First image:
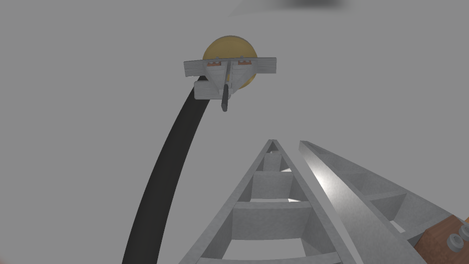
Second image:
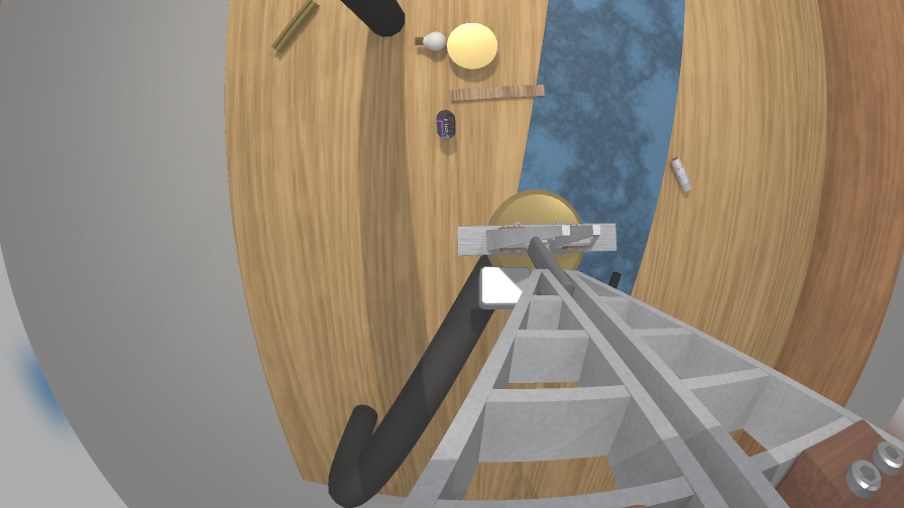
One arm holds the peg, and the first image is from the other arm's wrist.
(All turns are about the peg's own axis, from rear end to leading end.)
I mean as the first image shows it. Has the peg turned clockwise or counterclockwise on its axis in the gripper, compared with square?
counterclockwise

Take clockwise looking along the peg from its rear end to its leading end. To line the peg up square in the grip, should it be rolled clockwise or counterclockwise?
counterclockwise

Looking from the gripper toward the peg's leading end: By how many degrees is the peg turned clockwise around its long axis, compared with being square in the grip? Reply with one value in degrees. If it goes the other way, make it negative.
13

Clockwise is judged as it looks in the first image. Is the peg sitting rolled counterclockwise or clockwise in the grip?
counterclockwise
